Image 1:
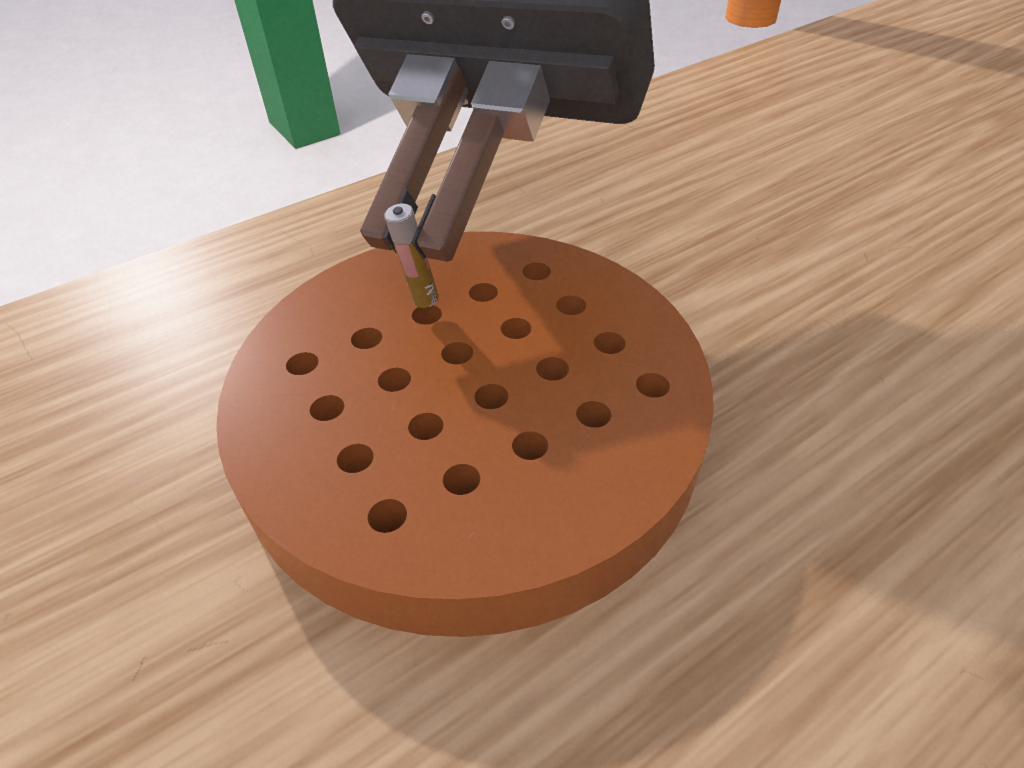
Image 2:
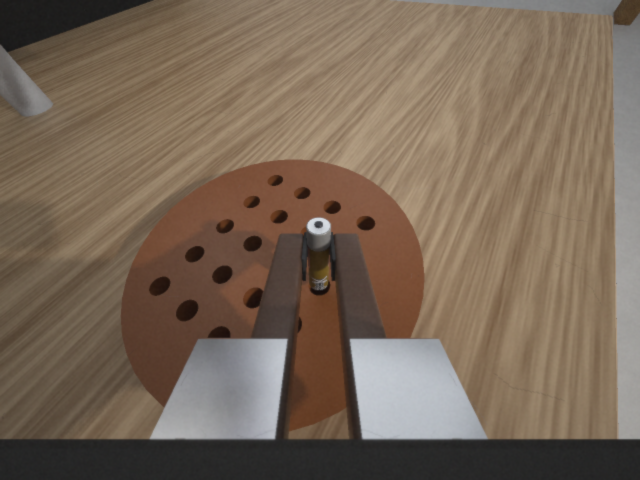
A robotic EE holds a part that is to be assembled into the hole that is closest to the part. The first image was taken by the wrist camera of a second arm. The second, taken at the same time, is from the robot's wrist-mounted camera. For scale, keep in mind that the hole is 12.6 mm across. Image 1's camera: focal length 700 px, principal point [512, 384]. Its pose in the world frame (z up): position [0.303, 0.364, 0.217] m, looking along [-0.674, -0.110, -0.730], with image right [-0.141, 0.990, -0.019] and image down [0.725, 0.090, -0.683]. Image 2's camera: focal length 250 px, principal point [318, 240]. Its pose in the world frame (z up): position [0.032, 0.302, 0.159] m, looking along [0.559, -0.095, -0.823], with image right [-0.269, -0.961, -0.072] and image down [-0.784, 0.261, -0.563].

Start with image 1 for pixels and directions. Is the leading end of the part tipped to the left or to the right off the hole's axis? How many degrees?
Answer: right, 7 degrees

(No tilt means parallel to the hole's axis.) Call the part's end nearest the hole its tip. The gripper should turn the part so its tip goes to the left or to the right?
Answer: So the tip goes to the left.

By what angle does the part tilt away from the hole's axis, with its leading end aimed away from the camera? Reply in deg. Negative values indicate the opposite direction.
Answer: +4

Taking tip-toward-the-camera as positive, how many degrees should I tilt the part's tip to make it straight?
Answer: 4 degrees

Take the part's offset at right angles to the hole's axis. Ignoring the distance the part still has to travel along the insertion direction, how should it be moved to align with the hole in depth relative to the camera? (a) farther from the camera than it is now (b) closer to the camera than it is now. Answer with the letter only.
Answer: b
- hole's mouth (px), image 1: [426, 314]
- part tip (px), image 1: [426, 299]
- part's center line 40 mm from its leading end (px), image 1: [401, 220]
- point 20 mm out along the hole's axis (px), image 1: [421, 276]
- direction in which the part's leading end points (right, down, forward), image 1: [0.13, 0.61, 0.78]
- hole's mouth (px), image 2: [319, 285]
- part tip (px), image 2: [318, 282]
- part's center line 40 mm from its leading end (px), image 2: [318, 232]
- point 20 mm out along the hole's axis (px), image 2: [316, 269]
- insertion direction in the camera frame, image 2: [0.07, 0.56, 0.82]
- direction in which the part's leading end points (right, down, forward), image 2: [0.00, 0.66, 0.75]
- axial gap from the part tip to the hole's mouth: 7 mm
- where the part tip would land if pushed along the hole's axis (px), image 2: [319, 287]
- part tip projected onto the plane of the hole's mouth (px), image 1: [428, 312]

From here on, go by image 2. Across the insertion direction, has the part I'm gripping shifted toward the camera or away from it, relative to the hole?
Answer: It has shifted toward the camera.

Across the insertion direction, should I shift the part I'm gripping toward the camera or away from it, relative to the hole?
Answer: I should shift it away from the camera.
